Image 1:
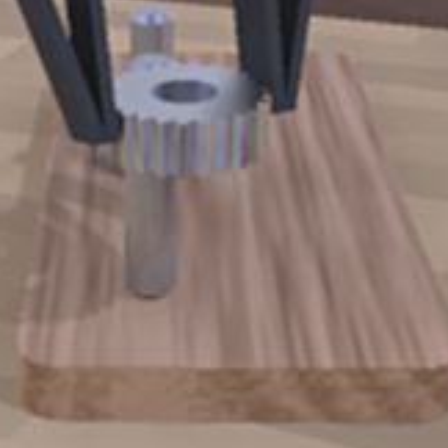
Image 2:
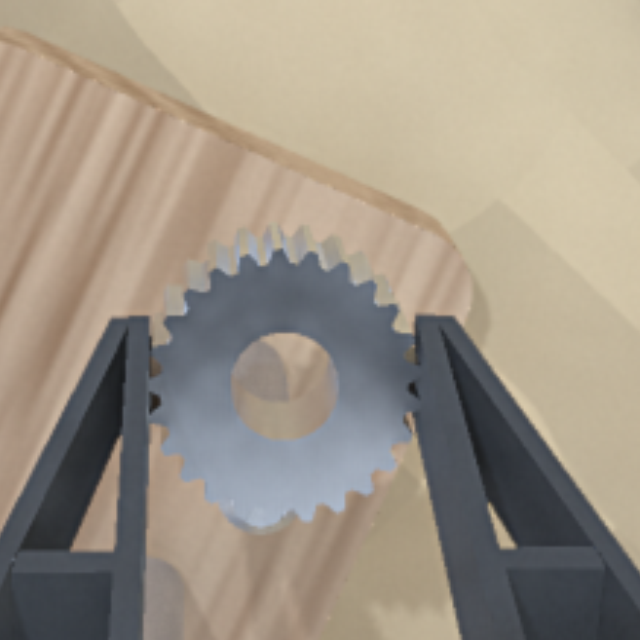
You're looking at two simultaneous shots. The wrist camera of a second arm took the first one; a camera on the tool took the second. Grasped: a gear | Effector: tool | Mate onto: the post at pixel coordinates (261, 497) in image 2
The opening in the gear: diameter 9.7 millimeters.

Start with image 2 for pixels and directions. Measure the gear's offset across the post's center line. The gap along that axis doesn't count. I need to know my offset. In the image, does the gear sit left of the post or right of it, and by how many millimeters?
Right of it, 3.5 mm

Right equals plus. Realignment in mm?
-3.5 mm

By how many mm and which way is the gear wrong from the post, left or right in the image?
3.5 mm right

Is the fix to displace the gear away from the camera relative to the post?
Yes

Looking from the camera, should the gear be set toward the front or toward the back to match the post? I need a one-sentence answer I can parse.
It should be set toward the back.
